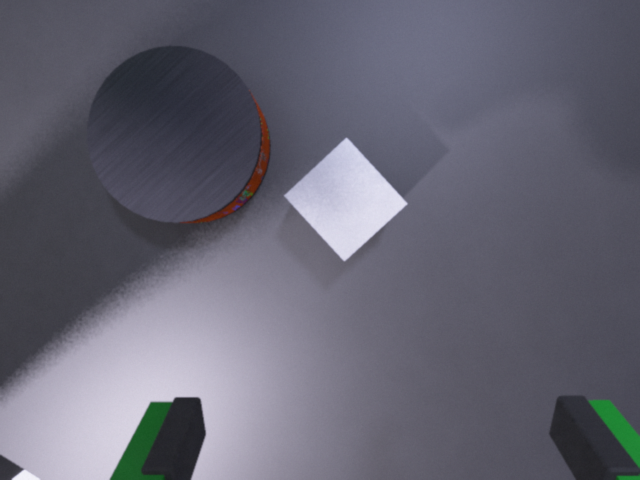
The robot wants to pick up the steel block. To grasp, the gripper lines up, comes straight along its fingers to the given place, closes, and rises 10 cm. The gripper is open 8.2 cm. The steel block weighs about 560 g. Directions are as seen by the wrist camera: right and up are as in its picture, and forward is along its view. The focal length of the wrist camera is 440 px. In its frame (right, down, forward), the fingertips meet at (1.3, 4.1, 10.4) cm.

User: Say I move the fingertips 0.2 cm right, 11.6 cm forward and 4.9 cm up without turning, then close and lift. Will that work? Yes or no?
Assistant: No
